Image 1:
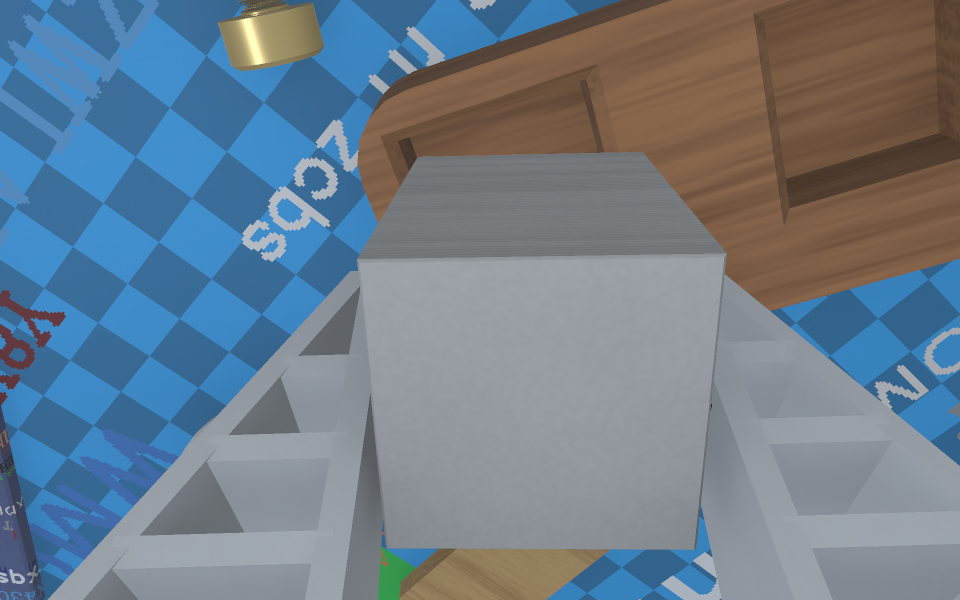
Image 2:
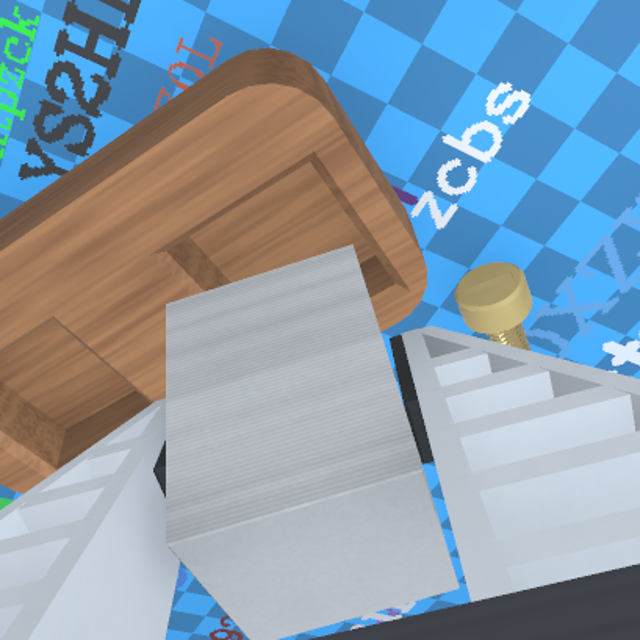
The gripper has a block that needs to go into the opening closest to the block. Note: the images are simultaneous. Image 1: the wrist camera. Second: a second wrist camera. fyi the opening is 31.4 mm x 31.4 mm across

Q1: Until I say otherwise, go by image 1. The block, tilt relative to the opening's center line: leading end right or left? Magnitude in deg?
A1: right, 2 degrees
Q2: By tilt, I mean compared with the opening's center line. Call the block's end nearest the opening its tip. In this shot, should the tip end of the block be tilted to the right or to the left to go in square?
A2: It should be tilted to the left.
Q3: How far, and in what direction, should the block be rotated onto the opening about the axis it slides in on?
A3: 16 degrees counterclockwise
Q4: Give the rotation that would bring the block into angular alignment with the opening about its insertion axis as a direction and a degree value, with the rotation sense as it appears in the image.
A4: anticlockwise 16 deg
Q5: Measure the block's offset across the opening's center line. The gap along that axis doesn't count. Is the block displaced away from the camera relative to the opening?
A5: Yes
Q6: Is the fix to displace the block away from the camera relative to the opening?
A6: No
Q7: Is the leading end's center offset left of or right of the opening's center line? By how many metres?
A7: 0.000 m
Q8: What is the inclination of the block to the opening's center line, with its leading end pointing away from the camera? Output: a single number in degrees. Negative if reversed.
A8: +5
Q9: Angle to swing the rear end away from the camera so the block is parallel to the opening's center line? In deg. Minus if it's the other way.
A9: +5
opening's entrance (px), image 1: (519, 204)
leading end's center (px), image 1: (529, 259)
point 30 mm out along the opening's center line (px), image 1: (532, 281)
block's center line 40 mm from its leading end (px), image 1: (538, 404)
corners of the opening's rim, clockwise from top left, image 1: (396, 144), (587, 81), (632, 259), (459, 310)
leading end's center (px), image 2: (287, 340)
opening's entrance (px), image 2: (285, 274)
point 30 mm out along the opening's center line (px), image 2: (294, 382)
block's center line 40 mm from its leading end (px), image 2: (325, 554)
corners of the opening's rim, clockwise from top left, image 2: (165, 257), (310, 166), (397, 289), (264, 361)
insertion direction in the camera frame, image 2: [-0.09, -0.65, 0.76]
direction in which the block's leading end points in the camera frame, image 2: [-0.16, -0.69, 0.71]
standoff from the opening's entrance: 0.021 m
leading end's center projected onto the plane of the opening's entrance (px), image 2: (282, 270)
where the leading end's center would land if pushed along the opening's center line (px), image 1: (521, 210)
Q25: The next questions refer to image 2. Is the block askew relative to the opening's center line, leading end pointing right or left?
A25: left
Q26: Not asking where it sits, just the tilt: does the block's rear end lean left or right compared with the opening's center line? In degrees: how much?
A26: right, 4 degrees
